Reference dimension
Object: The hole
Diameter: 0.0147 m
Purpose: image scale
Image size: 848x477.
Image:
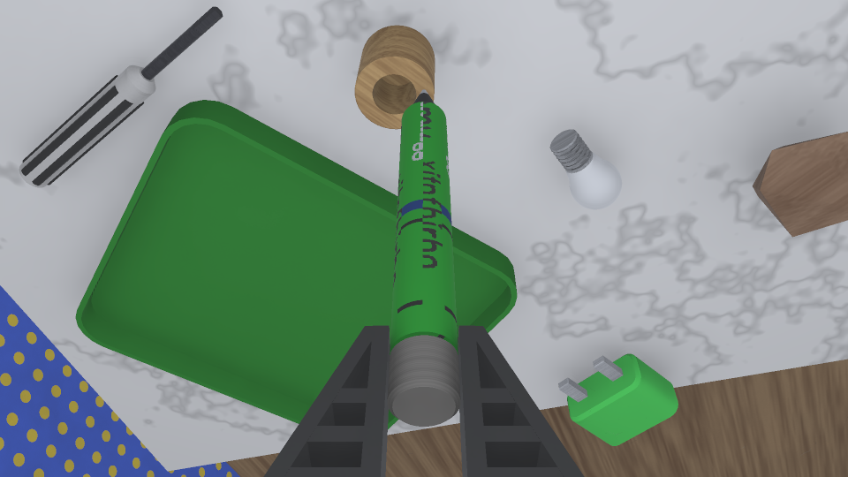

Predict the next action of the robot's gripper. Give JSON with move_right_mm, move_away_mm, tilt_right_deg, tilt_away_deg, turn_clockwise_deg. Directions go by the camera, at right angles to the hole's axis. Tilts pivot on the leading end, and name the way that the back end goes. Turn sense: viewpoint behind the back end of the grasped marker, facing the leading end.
{"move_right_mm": -9.7, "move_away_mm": 2.2, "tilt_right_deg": -1, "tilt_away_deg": 0, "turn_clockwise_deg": 0}

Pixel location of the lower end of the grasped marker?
x=424, y=91

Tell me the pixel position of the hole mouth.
x=394, y=94

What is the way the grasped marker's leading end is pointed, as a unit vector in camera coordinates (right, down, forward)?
[0.00, -0.62, 0.78]

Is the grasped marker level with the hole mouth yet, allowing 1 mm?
yes

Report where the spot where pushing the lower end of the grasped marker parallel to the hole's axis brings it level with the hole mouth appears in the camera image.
x=424, y=91
